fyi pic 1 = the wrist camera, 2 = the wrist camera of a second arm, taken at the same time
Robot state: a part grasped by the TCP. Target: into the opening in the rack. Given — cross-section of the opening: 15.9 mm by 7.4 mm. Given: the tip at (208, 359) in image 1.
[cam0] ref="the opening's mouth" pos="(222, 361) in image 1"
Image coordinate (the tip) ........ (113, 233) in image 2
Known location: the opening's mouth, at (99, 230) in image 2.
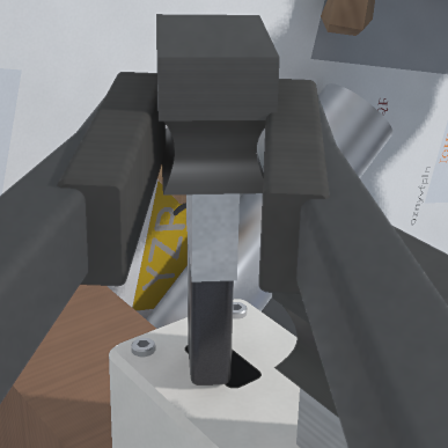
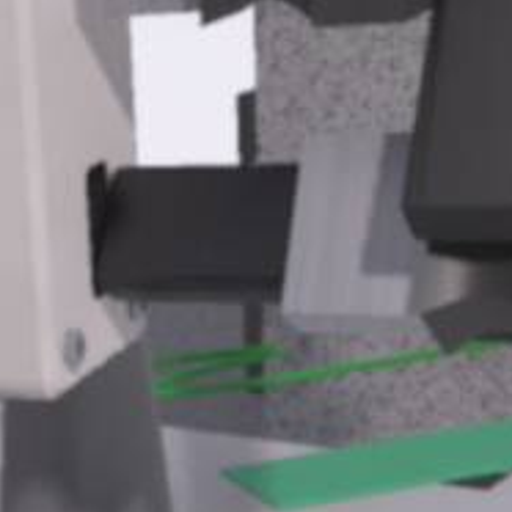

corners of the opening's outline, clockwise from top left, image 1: (180, 347), (213, 334), (265, 375), (232, 391)
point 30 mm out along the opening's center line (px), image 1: (225, 211)
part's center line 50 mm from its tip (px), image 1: (212, 94)
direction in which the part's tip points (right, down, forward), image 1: [-0.04, 0.92, 0.39]
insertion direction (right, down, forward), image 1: [-0.04, 0.92, 0.39]
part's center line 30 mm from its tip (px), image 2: (368, 233)
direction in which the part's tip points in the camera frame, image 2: [-0.87, -0.06, 0.49]
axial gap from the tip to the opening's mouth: 0.08 cm
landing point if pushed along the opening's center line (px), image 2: (107, 233)
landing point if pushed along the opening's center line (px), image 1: (208, 363)
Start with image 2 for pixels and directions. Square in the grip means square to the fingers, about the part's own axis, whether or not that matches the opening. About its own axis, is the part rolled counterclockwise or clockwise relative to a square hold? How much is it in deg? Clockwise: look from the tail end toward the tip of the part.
counterclockwise, 8°
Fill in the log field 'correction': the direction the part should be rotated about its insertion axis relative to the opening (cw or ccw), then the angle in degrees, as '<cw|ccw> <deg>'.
ccw 32
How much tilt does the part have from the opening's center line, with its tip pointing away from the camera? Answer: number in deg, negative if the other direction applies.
0
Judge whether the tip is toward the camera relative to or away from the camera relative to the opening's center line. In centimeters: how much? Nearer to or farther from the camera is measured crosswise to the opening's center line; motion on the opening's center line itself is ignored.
away, 0.25 cm
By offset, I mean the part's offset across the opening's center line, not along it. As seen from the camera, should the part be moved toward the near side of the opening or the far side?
near
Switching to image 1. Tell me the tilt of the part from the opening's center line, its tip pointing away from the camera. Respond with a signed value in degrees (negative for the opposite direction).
0
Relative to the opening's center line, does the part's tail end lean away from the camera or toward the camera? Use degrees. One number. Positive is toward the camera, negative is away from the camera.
0
